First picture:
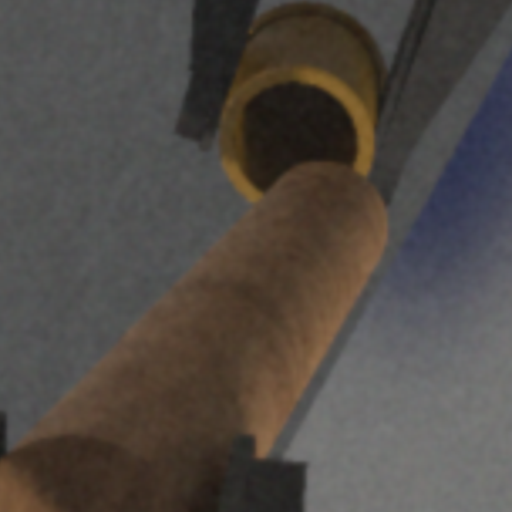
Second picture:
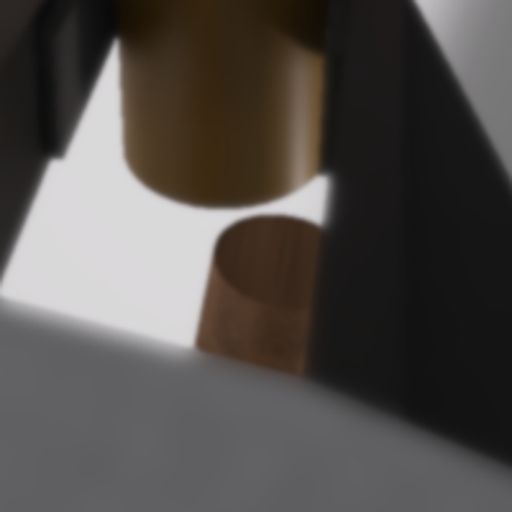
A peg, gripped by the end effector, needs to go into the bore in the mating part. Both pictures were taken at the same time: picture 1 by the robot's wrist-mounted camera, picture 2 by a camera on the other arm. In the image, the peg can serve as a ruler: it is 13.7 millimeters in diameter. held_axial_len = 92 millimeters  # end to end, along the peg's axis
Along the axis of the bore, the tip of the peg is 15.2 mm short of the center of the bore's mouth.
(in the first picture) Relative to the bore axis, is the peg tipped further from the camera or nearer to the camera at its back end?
Nearer

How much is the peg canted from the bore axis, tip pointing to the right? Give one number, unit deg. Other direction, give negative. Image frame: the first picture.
8

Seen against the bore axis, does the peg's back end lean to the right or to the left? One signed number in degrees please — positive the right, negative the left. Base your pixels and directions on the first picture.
-8

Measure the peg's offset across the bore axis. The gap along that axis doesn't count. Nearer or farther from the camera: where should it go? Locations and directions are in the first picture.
nearer

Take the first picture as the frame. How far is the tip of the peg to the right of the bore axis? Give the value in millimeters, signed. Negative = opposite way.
4

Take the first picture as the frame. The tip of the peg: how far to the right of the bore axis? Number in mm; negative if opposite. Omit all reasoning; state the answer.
4
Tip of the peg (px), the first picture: [324, 224]
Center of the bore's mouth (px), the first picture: [295, 143]
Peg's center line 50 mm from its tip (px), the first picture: [228, 350]
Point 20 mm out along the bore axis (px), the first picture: [285, 198]
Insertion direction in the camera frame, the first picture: [0.00, -0.46, 0.89]
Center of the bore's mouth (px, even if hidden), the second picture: [227, 145]
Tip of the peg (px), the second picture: [285, 259]
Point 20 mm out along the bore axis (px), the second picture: [227, 316]
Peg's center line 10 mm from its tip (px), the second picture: [266, 340]
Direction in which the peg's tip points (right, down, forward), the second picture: [0.22, -0.88, -0.42]
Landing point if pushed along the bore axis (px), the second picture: [289, 129]
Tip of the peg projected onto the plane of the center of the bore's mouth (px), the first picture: [329, 182]

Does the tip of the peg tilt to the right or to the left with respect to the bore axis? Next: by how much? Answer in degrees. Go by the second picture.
Right, 9°

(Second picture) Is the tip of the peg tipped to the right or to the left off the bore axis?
Right
